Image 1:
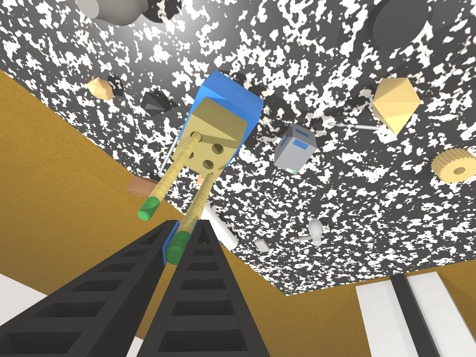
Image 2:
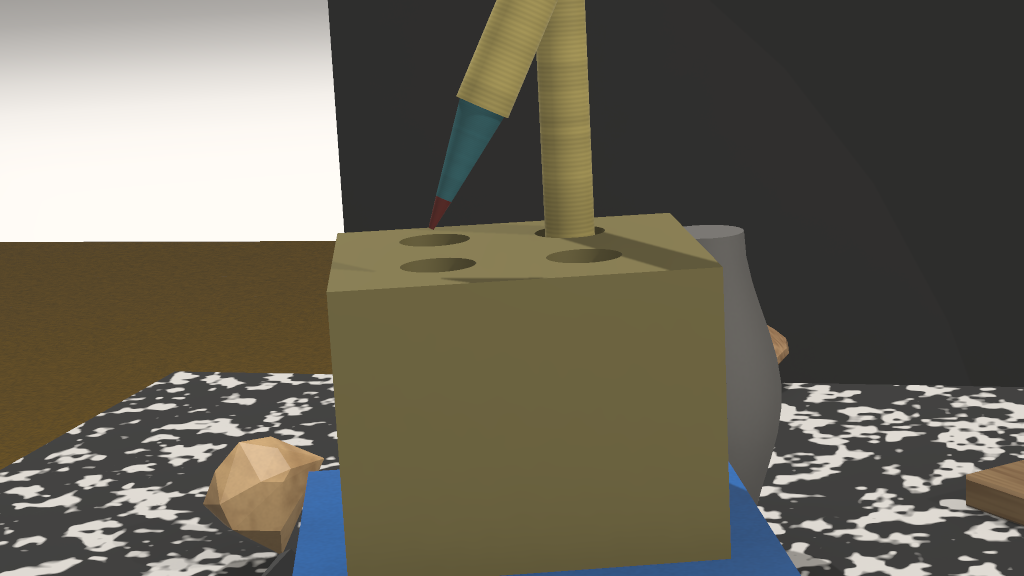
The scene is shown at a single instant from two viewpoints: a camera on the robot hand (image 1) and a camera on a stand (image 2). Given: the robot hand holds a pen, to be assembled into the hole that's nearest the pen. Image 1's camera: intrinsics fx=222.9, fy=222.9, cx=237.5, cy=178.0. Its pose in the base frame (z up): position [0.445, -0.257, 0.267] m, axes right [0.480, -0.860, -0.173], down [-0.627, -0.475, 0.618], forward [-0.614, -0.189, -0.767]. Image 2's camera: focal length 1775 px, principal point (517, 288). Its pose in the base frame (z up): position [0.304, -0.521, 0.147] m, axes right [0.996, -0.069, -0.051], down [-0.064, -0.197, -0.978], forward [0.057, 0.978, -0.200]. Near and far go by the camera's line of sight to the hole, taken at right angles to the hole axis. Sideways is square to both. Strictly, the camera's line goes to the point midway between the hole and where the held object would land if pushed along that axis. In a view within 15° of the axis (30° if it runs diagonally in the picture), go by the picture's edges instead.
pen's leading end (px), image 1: (212, 172)
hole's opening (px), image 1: (208, 164)
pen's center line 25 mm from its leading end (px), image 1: (209, 179)
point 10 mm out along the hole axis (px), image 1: (205, 170)
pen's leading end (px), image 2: (431, 228)
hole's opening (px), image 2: (438, 265)
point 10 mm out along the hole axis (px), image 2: (433, 197)
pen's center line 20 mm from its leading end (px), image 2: (486, 97)
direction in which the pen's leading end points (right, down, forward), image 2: [-0.39, 0.91, 0.10]
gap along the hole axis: 6.6 mm
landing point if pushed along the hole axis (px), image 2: (433, 274)
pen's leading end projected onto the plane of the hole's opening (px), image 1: (214, 168)
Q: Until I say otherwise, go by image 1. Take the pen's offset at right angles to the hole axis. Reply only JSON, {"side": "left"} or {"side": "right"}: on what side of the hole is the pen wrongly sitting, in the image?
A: {"side": "right"}
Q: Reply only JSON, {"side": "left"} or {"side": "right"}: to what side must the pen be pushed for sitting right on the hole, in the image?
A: {"side": "left"}
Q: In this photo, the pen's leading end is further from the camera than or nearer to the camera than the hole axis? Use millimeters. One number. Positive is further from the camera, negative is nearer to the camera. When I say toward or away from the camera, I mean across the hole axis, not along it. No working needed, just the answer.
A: 1.4
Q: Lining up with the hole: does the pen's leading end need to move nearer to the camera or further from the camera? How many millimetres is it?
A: nearer, 1.4 mm
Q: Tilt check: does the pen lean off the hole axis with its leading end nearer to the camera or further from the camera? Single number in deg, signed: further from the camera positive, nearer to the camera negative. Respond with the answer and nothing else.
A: 26
